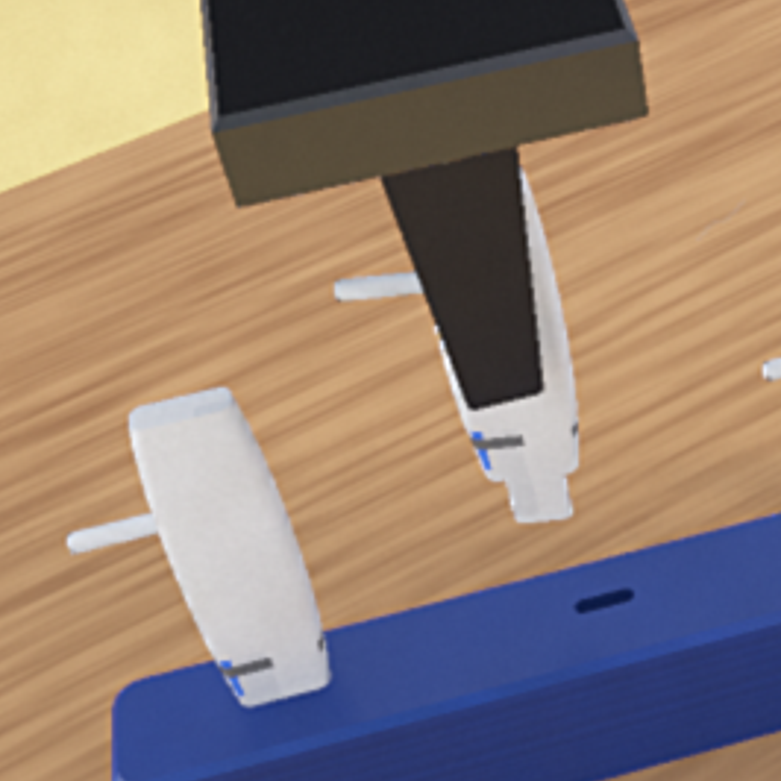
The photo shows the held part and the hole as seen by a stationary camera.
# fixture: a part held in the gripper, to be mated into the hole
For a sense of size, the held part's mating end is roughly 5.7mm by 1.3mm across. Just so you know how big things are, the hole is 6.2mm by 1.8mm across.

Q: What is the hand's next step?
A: Tilt the part's back end 5° away from the viewer, pivoting on its bottom. Twist it 10° anticlockwise, as seen from its back end. Shift the part 0.40 cm to the right and 0.18 cm toward the viewer. Then push it straight in.
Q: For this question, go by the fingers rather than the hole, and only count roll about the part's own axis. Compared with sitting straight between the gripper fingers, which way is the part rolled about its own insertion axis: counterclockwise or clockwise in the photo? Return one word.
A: clockwise
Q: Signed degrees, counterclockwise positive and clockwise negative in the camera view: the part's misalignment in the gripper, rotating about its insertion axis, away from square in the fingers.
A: -10°
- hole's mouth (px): (604, 600)
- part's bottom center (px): (544, 515)
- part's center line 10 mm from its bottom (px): (529, 450)
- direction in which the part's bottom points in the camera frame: [0.06, 0.74, 0.67]
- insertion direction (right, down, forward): [0.08, 0.78, 0.62]
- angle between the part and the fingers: 0°
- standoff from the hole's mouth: 1.22 cm
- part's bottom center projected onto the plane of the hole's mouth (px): (562, 596)
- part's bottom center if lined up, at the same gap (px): (587, 519)
